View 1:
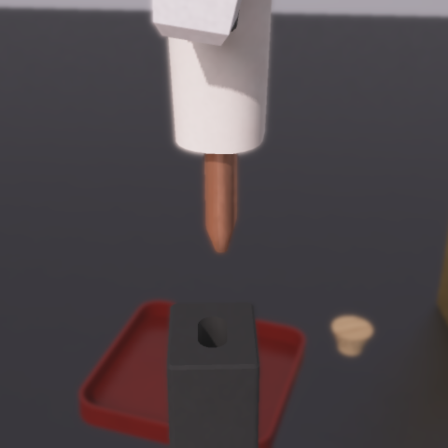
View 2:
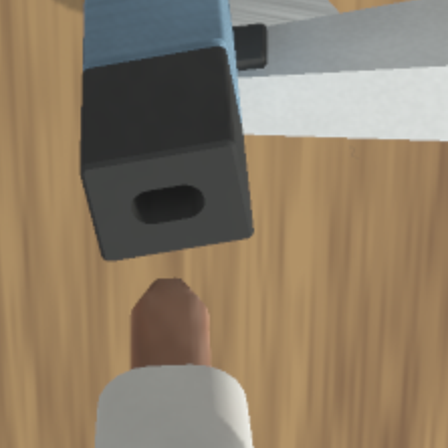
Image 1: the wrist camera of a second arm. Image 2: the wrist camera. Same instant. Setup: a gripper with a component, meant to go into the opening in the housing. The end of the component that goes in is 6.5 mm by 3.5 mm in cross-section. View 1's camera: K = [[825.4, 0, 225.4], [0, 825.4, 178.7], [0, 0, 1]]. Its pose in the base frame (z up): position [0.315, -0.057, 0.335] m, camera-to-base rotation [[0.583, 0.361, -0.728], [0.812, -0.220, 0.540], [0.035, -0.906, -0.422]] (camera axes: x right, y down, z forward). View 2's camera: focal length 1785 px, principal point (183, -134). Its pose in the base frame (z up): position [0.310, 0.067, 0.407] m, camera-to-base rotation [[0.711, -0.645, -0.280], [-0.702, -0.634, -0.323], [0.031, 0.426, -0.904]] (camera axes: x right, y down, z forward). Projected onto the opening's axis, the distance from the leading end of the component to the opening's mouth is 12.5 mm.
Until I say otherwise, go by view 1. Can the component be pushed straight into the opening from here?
Not yet. Roll the component 9° counterclockwise, as seen from its tail end. Shift the component 1.3 mm left. Then slide it straight in.
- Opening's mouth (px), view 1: (212, 331)
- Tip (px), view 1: (222, 247)
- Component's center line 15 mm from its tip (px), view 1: (220, 134)
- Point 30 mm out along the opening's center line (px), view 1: (210, 114)
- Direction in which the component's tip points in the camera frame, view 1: [0.01, 0.91, 0.41]
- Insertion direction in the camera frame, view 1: [0.00, 0.91, 0.42]
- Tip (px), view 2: (168, 285)
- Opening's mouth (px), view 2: (167, 204)
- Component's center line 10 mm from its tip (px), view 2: (171, 368)
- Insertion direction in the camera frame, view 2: [-0.03, -0.46, 0.89]
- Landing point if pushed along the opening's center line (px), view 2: (164, 193)
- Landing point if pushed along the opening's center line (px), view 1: (222, 331)
